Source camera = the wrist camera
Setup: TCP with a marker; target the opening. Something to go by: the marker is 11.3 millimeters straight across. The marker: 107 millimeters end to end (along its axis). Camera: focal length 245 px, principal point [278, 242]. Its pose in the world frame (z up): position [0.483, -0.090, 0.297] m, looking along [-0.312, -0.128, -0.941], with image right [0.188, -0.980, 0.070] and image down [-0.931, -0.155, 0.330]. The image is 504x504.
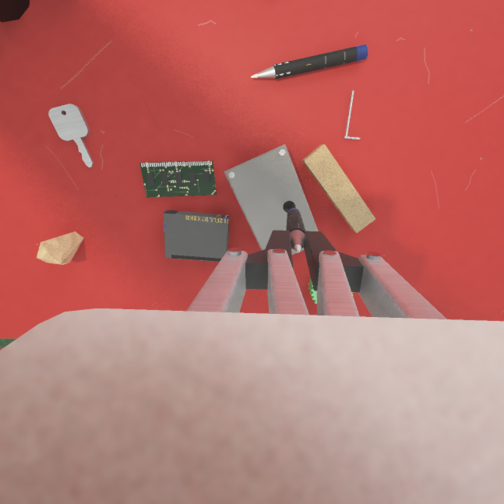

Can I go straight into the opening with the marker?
Not yet. Tilt the marker's tail end 7° to the right and 4° toward the bottom of the picture, pivoting on its leading end. Then slide it straight in.
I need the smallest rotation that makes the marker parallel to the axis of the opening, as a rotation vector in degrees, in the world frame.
[7, -3, 0]
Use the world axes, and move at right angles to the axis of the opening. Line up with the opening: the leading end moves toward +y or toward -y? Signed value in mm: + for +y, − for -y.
0.3
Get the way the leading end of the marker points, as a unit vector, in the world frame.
[-0.05, -0.13, -0.99]
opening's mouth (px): [289, 207]
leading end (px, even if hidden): [293, 214]
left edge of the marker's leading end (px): [288, 214]
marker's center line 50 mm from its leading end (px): [295, 225]
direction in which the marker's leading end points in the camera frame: [0.04, -0.26, 0.97]
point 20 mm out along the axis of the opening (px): [291, 211]
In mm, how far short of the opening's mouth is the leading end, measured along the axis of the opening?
Can't tell exactly from nearly end-on: about 17 to 42 mm. A side view would settle it.
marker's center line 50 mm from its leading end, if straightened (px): [303, 231]
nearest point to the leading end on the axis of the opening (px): [293, 214]
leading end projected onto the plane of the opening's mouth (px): [289, 207]
